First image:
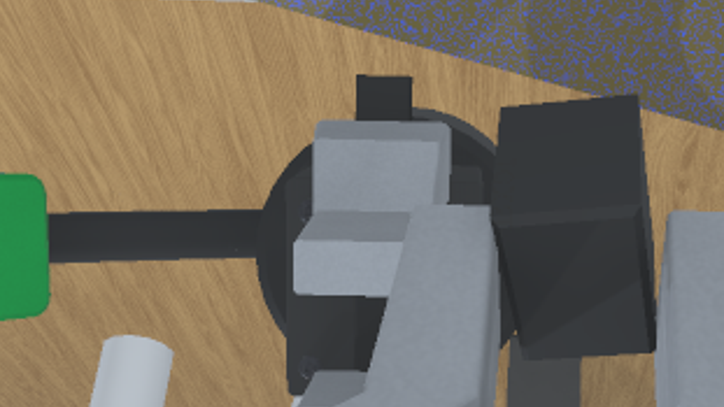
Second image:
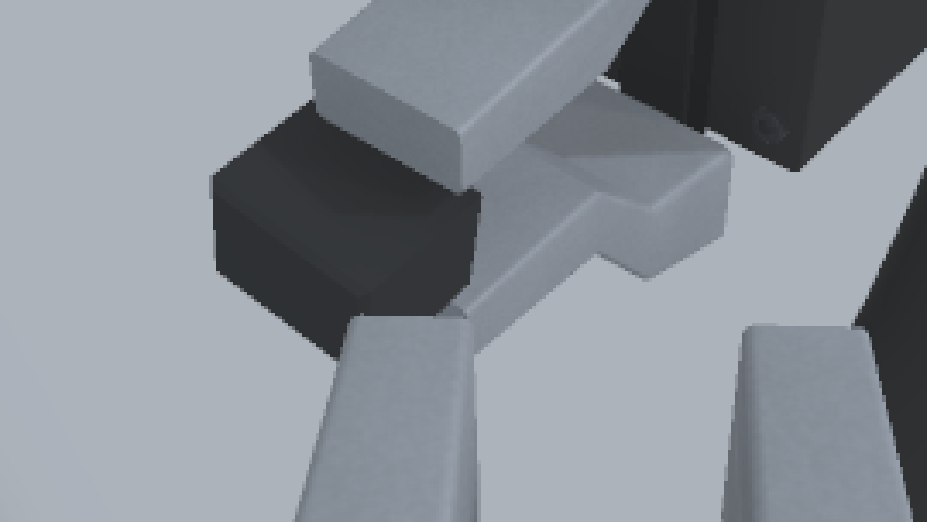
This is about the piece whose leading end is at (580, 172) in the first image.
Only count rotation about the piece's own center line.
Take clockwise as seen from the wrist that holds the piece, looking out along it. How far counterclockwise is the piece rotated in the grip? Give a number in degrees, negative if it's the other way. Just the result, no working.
8
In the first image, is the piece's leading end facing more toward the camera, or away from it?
away
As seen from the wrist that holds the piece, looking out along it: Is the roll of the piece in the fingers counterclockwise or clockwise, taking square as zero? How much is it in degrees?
8° counterclockwise
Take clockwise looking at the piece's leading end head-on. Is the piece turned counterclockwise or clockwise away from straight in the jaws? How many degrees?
8° clockwise
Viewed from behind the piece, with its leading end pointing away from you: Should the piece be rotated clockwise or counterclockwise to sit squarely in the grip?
clockwise
